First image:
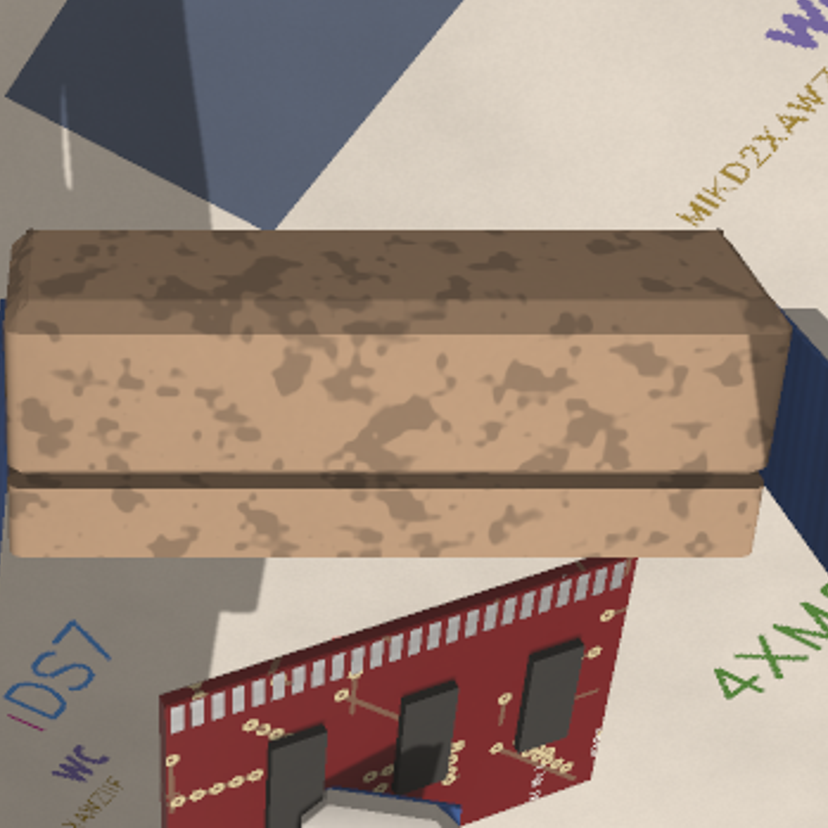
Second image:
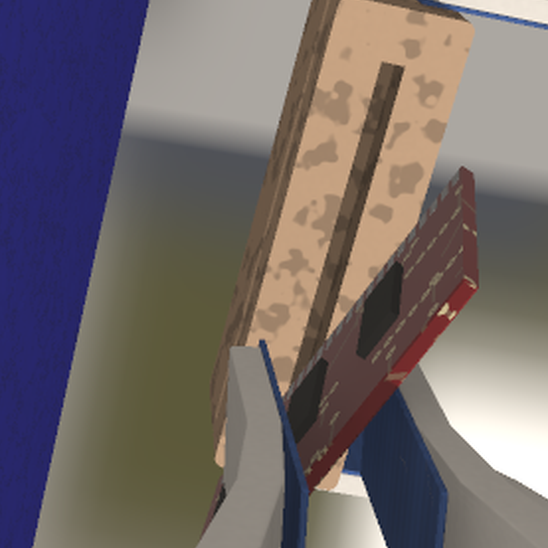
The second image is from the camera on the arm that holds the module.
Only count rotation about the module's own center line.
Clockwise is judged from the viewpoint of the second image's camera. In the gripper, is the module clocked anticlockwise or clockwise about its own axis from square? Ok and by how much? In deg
clockwise, 30.8°
